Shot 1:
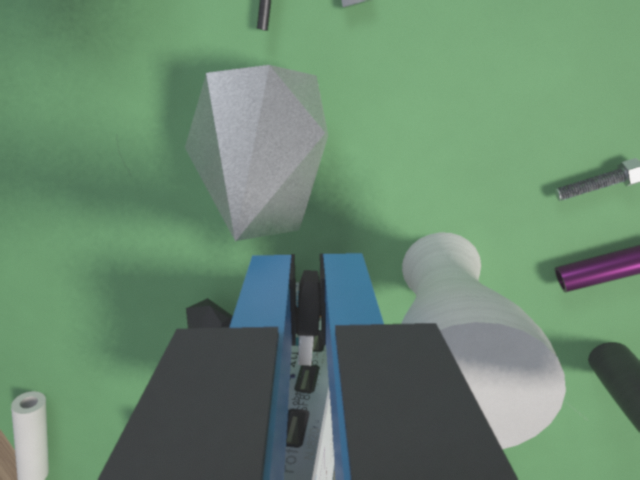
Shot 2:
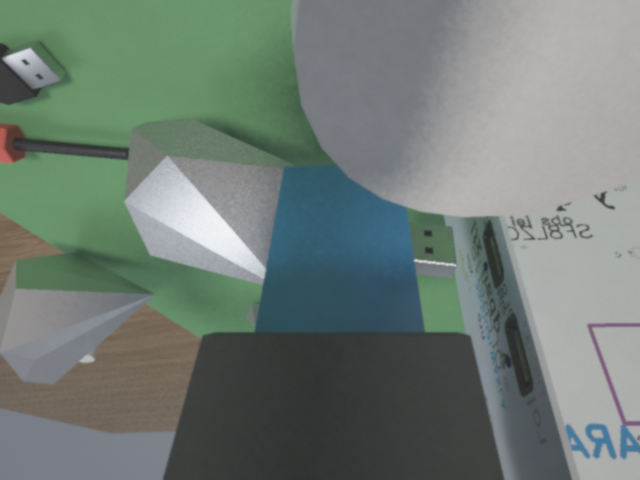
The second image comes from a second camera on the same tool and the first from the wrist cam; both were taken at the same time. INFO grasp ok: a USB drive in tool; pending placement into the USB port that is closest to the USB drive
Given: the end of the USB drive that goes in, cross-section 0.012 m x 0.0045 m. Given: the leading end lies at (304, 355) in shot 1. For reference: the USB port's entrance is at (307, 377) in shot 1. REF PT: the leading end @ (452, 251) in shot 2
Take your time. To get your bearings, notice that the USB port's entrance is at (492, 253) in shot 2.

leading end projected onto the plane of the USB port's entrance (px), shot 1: (305, 374)
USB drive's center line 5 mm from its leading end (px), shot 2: (429, 249)
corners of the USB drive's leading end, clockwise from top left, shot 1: (298, 346), (310, 347), (311, 366), (297, 365)

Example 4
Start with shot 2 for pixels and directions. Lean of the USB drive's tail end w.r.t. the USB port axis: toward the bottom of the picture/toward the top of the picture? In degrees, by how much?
up, 8°
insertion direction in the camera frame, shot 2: [1.00, -0.03, -0.09]

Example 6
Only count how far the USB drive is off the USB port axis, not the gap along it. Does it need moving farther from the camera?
No.

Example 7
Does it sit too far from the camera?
Yes.

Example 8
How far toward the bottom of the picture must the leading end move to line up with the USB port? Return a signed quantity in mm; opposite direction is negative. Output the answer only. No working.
0.8

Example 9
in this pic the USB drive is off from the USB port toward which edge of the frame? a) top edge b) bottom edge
a

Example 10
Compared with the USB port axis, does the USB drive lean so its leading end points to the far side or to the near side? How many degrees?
0°

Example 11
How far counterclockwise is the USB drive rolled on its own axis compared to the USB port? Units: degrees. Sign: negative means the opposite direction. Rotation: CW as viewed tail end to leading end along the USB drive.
10

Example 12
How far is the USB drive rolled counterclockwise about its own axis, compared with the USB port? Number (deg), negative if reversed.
10
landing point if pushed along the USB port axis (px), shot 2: (490, 250)
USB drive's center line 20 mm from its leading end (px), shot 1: (308, 304)
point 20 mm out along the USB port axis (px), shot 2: (399, 256)
